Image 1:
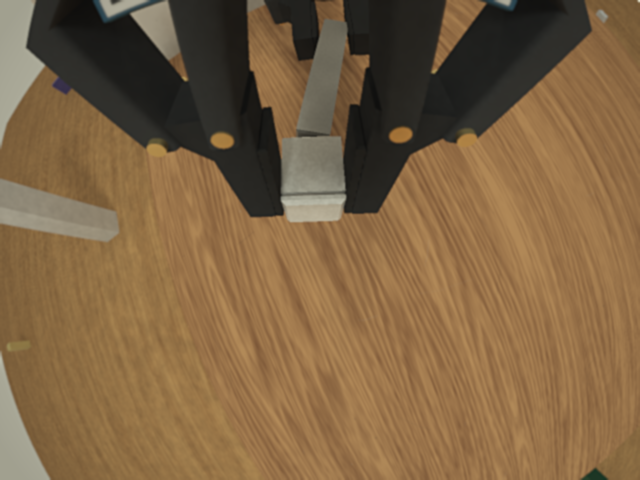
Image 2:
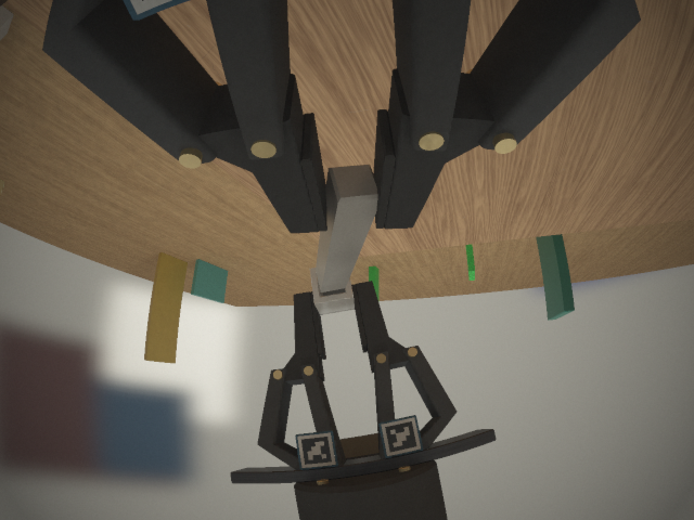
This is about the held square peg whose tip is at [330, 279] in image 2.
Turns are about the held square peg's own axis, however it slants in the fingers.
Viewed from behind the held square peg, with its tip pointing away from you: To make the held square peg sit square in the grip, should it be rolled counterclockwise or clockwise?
clockwise

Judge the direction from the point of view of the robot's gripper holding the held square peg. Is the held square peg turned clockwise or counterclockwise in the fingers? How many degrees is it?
12 degrees counterclockwise

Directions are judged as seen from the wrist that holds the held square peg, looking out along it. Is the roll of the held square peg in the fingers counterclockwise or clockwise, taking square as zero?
counterclockwise

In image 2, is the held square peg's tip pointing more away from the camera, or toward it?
away

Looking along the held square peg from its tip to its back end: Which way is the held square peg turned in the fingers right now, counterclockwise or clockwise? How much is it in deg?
12 degrees clockwise
